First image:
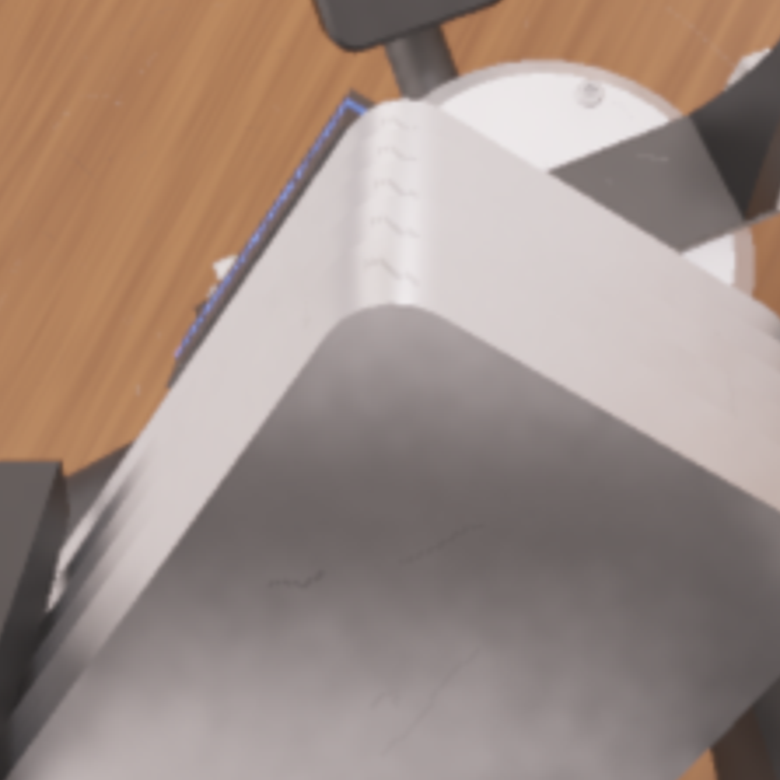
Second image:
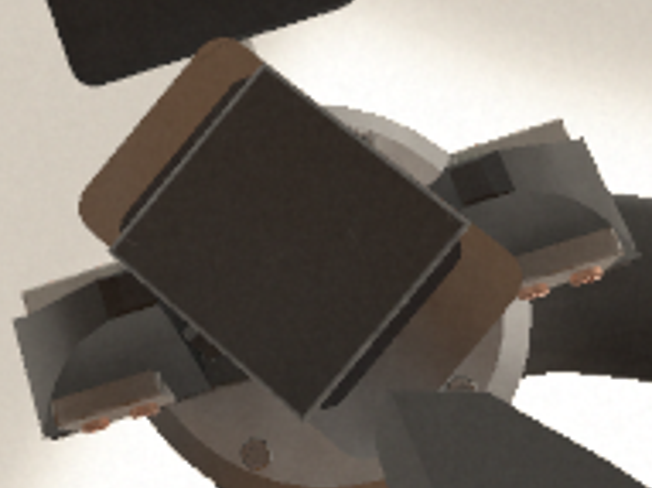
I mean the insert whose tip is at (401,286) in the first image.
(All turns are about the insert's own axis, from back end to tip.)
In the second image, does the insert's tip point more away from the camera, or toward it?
toward
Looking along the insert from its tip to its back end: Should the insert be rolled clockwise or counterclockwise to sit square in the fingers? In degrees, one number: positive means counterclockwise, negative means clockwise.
-32
